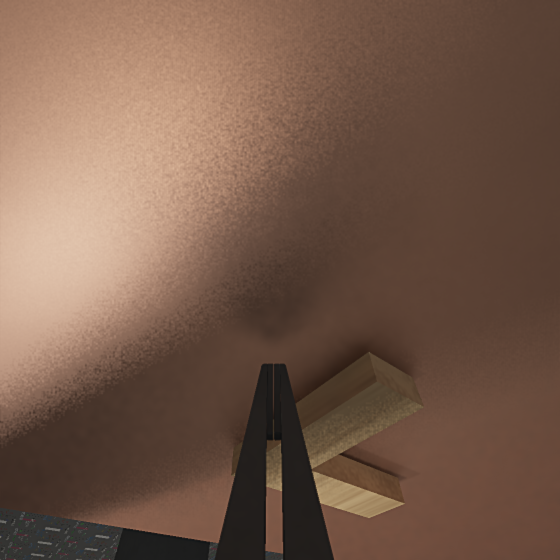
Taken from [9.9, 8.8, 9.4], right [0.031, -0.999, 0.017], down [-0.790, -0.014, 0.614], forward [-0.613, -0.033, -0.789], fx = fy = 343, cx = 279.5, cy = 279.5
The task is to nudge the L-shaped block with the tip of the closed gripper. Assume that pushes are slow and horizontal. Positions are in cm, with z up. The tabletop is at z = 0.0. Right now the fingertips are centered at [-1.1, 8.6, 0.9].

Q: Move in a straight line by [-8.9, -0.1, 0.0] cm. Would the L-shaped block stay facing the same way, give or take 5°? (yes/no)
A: no
